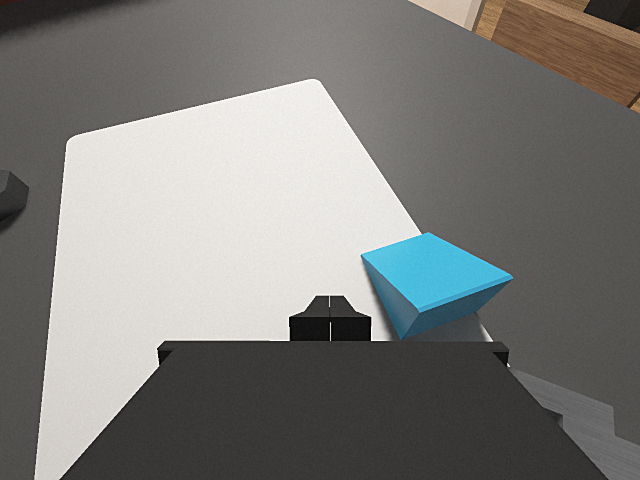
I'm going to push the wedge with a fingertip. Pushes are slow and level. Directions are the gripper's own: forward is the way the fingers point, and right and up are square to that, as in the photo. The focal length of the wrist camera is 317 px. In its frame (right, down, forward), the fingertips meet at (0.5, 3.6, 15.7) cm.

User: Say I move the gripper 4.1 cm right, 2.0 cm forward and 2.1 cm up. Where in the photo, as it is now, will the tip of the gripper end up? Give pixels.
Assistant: (405, 260)

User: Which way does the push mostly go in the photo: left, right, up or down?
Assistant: right

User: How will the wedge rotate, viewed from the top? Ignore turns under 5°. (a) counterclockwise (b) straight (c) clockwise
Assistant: c

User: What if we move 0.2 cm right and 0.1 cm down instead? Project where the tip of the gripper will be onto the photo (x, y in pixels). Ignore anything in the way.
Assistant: (333, 312)

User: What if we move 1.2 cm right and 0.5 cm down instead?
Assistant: (354, 320)

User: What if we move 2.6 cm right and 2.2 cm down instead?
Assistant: (382, 351)

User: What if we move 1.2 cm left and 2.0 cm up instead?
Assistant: (304, 272)

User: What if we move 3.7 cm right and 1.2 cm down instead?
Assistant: (404, 333)

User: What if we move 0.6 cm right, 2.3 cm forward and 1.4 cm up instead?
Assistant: (340, 270)
